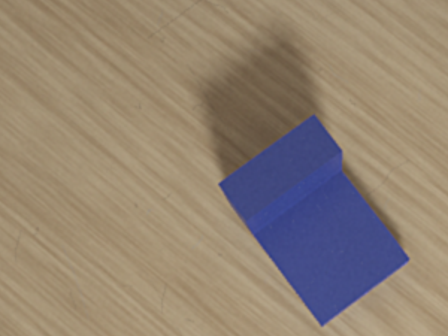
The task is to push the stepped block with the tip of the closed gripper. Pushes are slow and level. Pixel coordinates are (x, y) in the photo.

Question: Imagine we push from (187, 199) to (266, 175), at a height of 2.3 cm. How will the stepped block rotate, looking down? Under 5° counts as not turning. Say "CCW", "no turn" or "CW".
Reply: CW

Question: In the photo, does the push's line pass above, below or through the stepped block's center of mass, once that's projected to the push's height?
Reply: Above it

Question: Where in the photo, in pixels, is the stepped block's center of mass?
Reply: (304, 210)

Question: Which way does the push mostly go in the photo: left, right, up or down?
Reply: right
